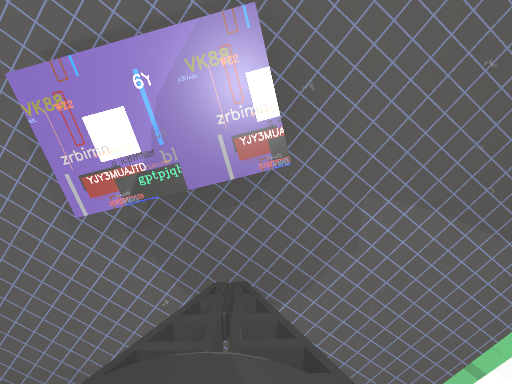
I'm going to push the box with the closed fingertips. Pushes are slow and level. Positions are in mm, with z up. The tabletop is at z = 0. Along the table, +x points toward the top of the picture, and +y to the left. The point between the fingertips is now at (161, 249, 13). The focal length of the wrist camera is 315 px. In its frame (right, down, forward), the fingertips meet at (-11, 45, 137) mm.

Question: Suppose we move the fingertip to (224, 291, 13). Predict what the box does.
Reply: It slides, and turns clockwise by about 30° (seen from above).

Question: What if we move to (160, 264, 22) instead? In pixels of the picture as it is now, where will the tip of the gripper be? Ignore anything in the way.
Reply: (192, 312)

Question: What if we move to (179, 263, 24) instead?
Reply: (190, 275)

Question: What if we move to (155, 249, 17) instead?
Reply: (230, 312)
